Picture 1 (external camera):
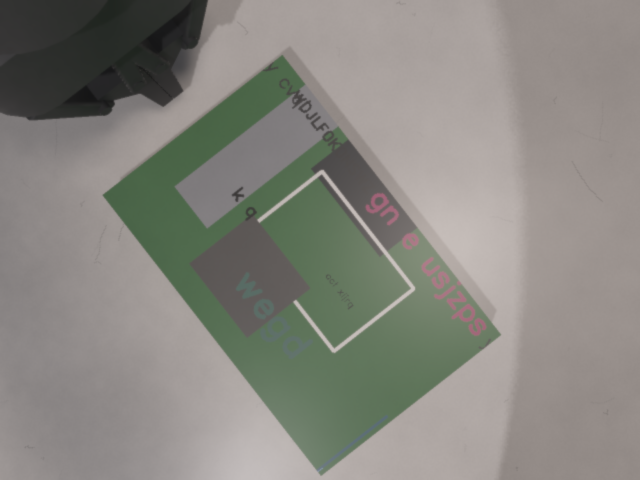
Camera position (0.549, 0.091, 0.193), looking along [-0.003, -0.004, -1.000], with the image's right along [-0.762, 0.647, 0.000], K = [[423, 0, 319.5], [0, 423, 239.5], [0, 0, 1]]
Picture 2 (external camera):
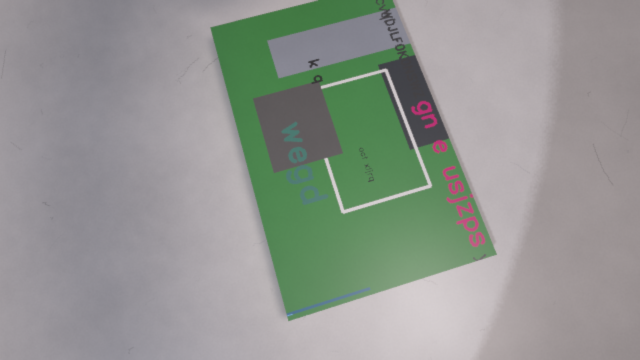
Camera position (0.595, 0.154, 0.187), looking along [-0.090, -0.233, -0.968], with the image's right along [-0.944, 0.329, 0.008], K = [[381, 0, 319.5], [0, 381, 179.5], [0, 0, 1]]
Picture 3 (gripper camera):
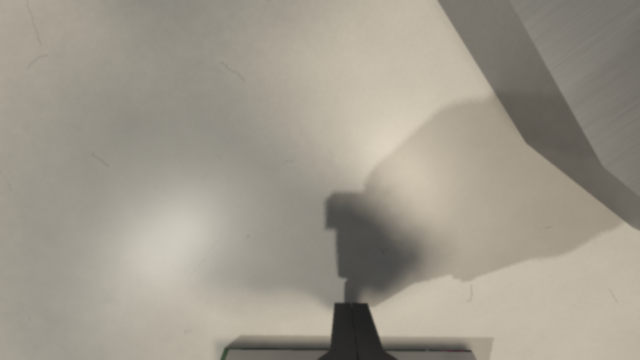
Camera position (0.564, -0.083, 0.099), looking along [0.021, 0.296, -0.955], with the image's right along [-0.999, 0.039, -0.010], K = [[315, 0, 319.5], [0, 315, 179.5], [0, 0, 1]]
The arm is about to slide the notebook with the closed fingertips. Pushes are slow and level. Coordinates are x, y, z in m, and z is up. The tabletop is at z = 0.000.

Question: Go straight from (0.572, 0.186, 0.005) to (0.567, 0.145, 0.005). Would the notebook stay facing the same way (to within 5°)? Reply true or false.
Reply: true
